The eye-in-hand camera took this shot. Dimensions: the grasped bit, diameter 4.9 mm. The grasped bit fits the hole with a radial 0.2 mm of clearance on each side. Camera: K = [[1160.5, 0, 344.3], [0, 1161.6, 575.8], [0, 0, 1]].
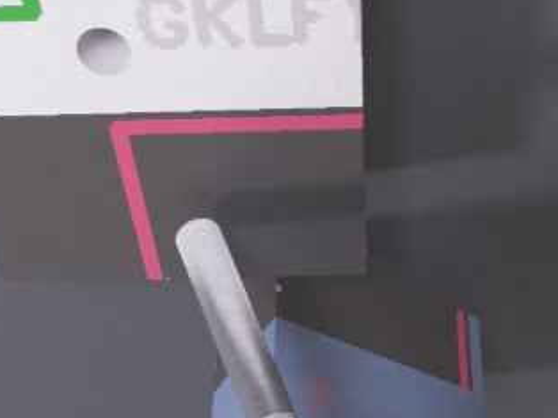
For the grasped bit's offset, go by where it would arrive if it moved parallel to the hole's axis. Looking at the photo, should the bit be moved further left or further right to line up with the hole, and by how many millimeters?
Further left, 11.0 mm

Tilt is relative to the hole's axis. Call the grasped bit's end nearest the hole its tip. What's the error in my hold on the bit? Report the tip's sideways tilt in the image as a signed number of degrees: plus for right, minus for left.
-20°

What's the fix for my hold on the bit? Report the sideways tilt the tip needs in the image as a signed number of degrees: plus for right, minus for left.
20°

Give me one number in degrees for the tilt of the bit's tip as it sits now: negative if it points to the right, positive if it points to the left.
+20°

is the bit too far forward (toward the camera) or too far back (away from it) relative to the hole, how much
too far back, 18.5 mm

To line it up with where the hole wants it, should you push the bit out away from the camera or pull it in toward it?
Pull in
